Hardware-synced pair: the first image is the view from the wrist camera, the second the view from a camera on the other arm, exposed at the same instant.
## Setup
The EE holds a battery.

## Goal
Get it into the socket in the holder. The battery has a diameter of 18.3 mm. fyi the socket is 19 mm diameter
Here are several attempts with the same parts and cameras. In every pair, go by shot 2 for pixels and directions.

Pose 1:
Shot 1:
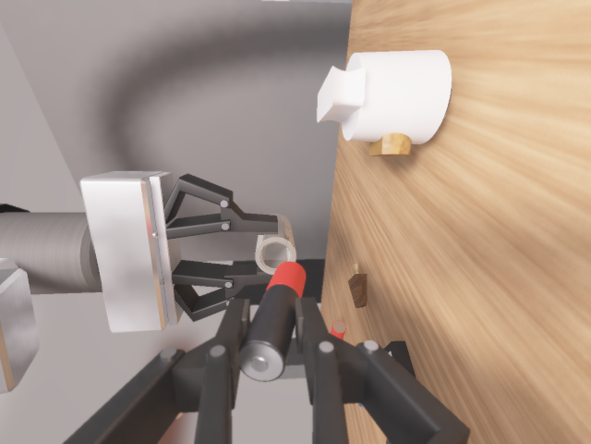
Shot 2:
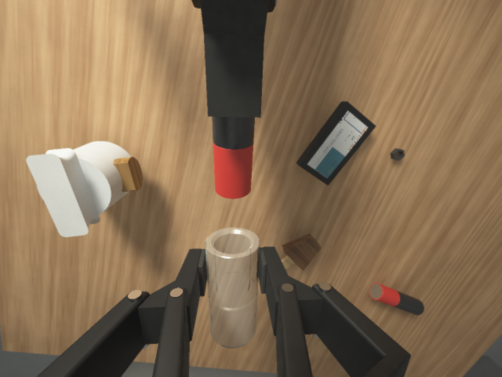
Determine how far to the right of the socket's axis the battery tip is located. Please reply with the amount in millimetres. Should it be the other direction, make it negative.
0.4
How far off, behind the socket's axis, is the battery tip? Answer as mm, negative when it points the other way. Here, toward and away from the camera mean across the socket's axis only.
8.3

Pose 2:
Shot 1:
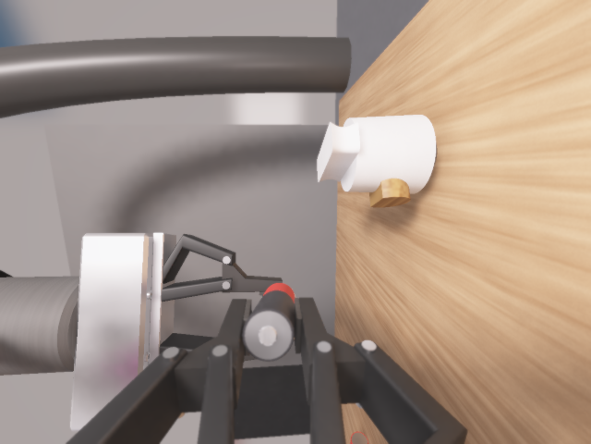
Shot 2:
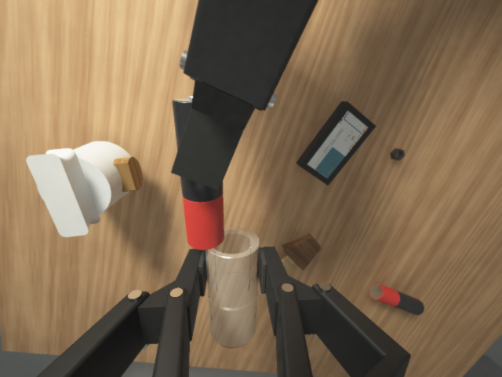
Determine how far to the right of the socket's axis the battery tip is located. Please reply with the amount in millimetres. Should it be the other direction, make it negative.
-13.4

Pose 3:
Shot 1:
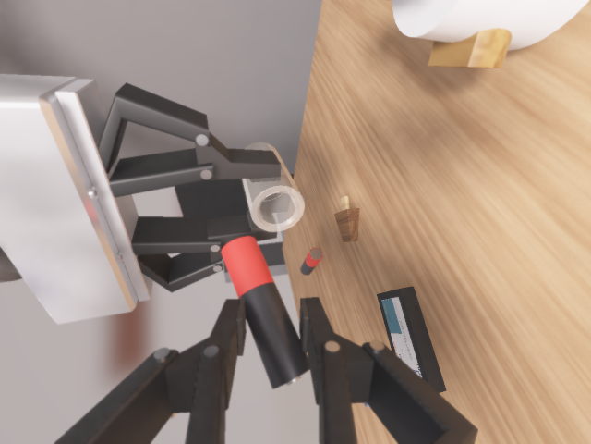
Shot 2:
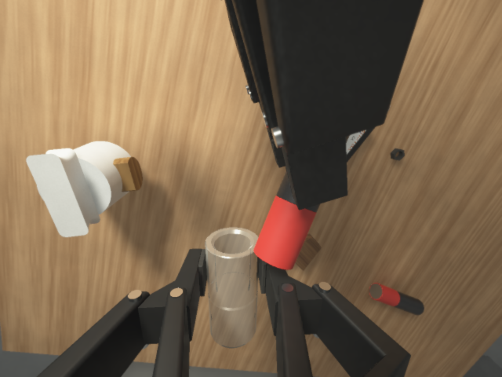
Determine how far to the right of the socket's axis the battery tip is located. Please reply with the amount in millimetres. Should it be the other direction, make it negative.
19.0
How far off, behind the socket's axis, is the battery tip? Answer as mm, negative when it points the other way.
-19.2

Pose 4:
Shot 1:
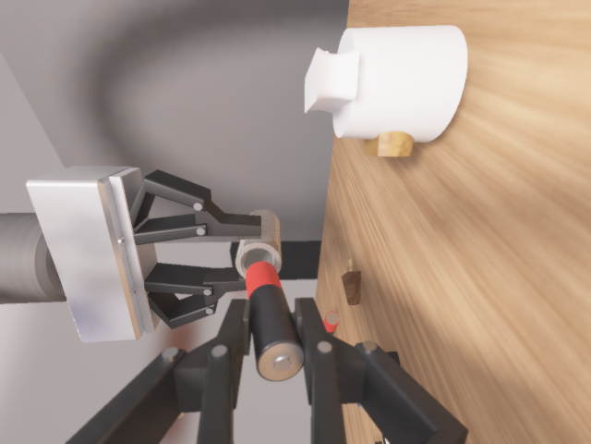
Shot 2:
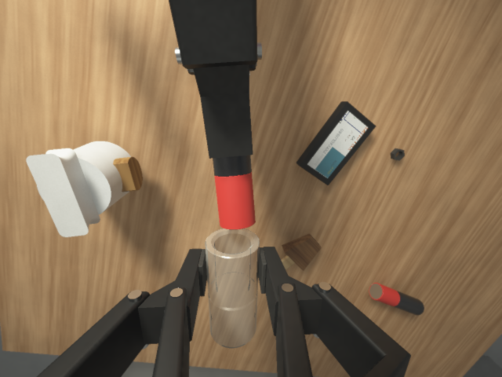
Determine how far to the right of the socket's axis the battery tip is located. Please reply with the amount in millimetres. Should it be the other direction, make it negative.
2.6
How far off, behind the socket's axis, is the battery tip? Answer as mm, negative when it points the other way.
1.9

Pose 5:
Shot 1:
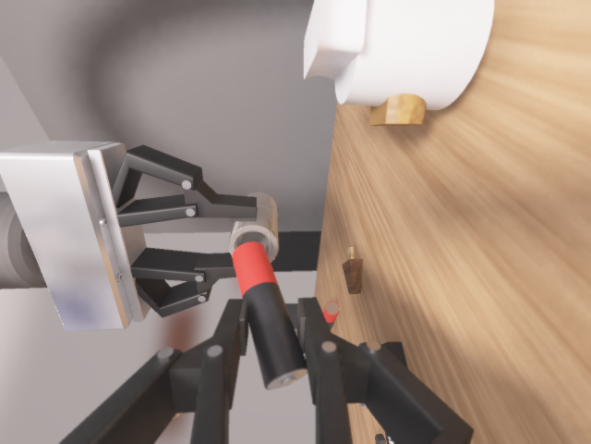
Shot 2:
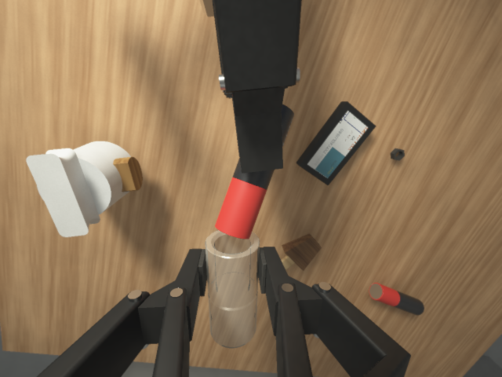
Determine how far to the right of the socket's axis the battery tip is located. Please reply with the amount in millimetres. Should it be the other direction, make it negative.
-0.3
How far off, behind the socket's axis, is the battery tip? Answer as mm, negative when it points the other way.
-2.2

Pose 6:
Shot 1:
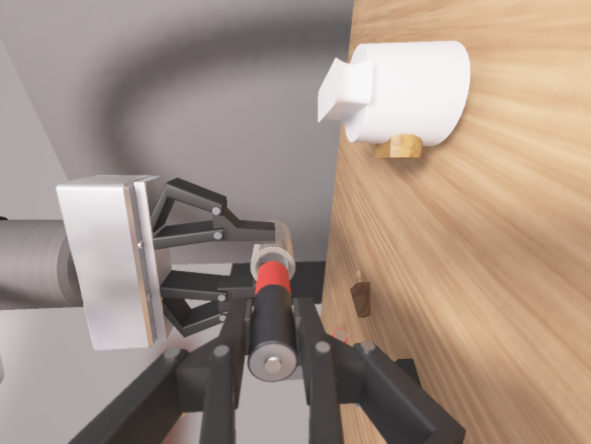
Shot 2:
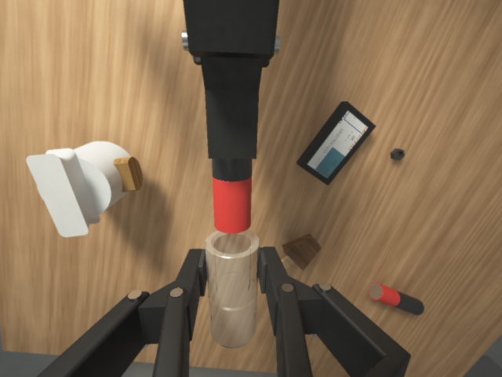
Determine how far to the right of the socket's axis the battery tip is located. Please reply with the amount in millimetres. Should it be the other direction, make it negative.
0.0
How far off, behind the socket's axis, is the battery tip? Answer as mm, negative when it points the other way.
0.0
